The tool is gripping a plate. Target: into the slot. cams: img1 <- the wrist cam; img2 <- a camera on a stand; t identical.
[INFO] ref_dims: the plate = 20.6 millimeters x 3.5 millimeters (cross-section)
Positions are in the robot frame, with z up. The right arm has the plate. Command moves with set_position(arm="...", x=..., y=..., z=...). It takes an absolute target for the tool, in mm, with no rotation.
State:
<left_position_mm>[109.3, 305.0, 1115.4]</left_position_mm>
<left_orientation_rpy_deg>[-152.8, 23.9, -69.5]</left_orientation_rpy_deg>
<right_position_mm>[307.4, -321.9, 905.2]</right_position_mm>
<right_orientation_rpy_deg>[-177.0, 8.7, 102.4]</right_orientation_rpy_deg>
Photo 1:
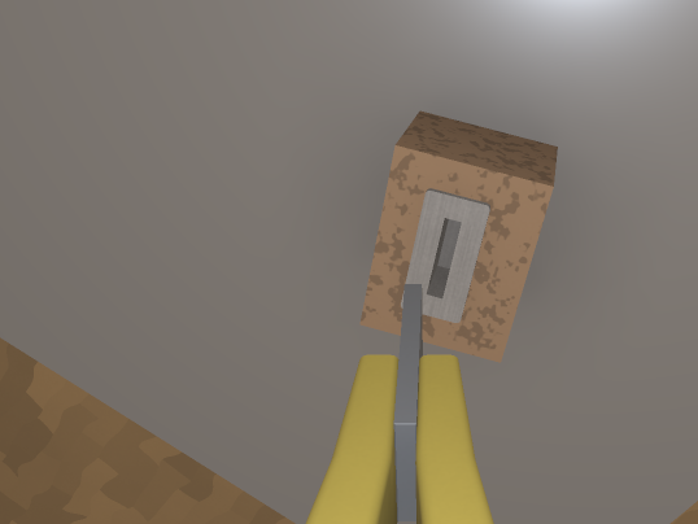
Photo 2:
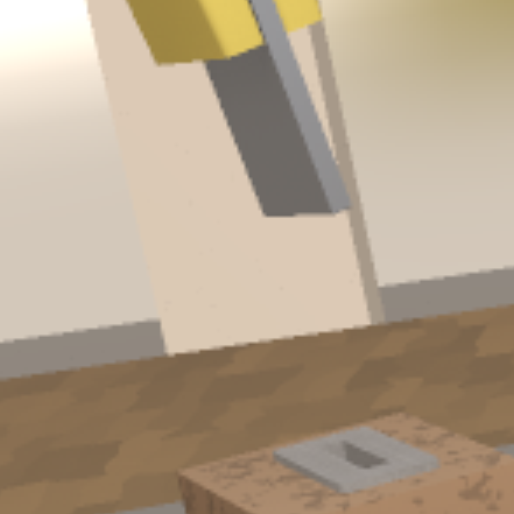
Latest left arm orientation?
[-152.8, 23.9, -69.5]
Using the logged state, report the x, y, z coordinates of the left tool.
[109.3, 305.0, 1115.4]
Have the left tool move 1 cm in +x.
set_position(arm="left", x=119.3, y=305.0, z=1115.4)
